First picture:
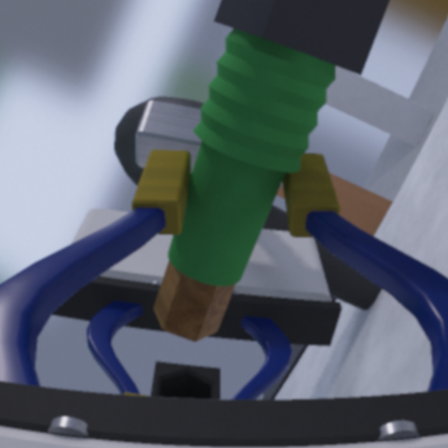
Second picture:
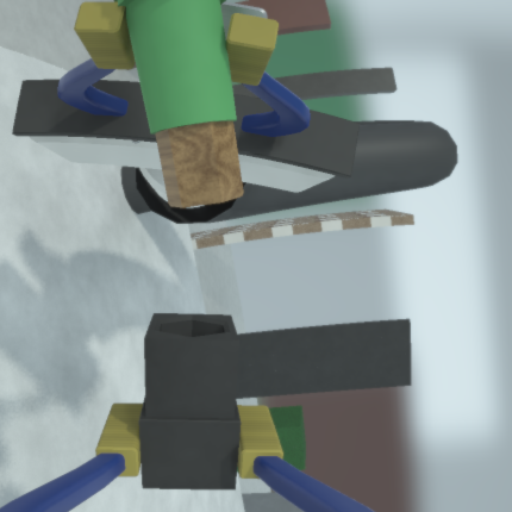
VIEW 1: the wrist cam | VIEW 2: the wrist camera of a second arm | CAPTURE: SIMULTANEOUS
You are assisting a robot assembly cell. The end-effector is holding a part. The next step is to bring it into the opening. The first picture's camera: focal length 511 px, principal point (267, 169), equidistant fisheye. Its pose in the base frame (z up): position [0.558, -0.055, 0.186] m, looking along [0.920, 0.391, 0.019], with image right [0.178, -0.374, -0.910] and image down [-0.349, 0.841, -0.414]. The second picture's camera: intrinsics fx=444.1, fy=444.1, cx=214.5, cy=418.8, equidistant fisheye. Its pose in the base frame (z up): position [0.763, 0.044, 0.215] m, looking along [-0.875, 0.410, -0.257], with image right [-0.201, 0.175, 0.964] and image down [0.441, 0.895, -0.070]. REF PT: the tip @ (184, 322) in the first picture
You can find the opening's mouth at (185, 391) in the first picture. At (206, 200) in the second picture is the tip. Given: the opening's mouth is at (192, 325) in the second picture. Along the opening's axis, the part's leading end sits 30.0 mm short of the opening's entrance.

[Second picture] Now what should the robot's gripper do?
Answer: Tilt the part's back end 11° to the right and 7° further from the camera, pivoting on its tip. Twist it 22° clockwise, as seen from its back end. Shift the part 2.3 mm to the left and 2.3 mm nearer to the camera. Then push it straight in.
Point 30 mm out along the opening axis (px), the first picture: (193, 317)
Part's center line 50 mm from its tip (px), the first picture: (247, 145)
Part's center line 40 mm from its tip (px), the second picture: (178, 38)
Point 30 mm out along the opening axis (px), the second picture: (196, 200)
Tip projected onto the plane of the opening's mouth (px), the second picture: (201, 322)
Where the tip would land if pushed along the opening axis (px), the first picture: (177, 396)
